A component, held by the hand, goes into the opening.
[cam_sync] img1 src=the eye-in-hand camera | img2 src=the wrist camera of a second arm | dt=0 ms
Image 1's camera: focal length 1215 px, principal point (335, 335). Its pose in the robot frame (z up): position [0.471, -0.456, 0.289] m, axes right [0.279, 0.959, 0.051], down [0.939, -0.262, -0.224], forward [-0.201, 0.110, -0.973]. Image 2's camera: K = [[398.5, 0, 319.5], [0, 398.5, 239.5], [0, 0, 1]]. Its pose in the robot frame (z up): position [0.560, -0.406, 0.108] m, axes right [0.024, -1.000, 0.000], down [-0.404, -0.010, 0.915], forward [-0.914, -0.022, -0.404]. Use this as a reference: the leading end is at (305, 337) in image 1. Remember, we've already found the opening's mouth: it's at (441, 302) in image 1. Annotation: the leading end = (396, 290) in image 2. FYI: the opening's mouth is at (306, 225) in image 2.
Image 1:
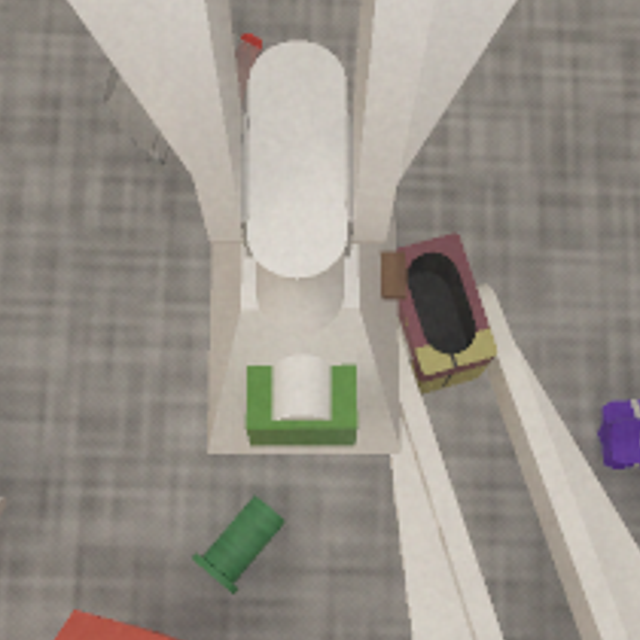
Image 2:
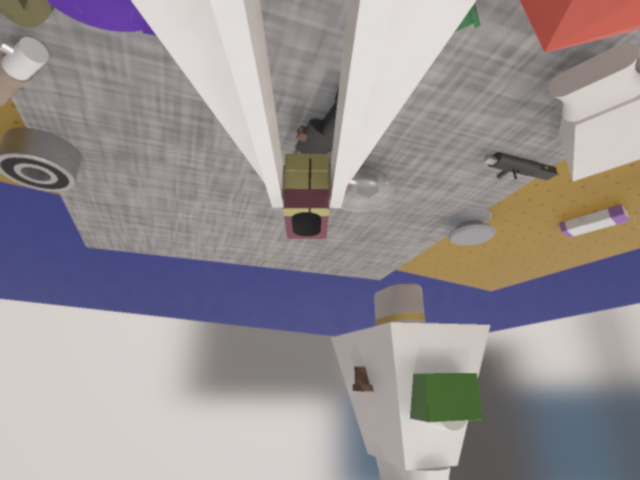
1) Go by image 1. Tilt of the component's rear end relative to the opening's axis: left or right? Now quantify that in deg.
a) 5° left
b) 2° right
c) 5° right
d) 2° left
d

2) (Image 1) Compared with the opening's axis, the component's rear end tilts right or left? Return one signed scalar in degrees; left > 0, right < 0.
2

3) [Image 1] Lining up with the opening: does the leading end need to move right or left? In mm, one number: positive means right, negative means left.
29

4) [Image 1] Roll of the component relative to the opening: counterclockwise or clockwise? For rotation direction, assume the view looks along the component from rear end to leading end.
Clockwise

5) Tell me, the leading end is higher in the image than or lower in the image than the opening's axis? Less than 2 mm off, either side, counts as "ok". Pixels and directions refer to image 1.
Lower

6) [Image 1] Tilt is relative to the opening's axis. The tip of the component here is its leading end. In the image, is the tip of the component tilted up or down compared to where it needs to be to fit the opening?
down
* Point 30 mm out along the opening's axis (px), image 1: (461, 260)
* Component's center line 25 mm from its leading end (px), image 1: (303, 291)
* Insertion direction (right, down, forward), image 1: [-0.04, 0.24, 0.97]
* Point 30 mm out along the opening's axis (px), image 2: (305, 299)
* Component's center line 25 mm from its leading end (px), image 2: (402, 363)
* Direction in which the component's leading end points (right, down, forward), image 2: [-0.01, -0.95, 0.31]
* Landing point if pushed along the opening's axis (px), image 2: (391, 219)
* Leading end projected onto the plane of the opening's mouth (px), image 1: (302, 369)

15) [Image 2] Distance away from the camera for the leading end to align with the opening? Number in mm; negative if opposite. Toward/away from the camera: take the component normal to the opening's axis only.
3

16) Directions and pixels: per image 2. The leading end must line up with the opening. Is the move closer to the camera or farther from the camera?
Farther
